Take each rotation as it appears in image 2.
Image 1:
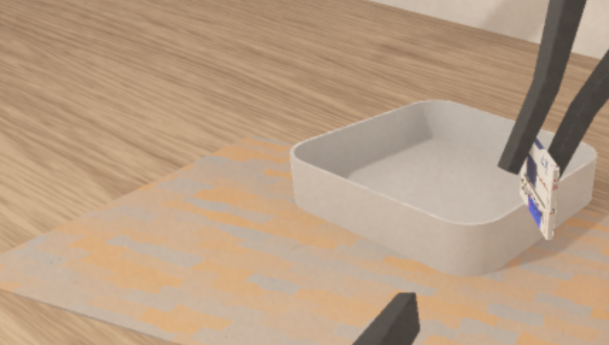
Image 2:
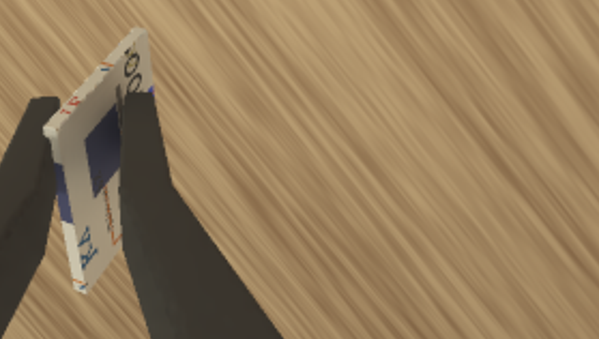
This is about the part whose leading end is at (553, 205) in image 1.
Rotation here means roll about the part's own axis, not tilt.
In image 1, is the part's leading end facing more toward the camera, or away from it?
Toward

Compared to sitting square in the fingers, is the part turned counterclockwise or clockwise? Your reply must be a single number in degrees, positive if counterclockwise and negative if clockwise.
-30
